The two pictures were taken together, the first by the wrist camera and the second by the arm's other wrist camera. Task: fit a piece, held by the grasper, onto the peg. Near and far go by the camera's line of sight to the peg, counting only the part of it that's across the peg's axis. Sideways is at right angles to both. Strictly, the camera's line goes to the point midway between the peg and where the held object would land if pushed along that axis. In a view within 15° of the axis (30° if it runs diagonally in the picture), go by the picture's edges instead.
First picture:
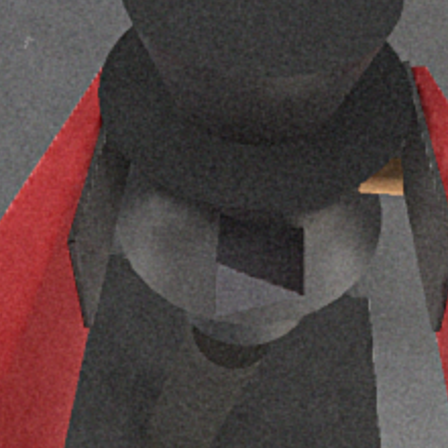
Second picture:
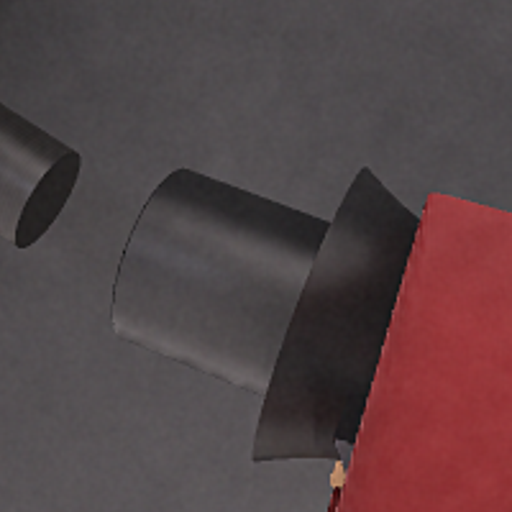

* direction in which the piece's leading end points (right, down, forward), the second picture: [-0.93, -0.36, -0.05]
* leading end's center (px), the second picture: (153, 253)
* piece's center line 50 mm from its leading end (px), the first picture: (260, 30)
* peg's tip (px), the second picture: (48, 200)
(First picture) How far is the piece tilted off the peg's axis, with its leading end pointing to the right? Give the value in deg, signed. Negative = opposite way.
12
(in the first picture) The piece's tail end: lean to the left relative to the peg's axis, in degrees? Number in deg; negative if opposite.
12
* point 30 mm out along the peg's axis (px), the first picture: (282, 229)
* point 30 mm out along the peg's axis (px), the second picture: (256, 332)
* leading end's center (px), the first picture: (244, 280)
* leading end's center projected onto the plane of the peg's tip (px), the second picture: (53, 188)
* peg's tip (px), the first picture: (231, 329)
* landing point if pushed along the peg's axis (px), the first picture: (222, 325)
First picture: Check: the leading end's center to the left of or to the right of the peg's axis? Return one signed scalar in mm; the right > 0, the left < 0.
-2
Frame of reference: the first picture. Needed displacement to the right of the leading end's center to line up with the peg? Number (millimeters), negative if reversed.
2
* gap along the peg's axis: 15 mm
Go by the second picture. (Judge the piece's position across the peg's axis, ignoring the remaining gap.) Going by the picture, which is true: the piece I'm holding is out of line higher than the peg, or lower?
higher
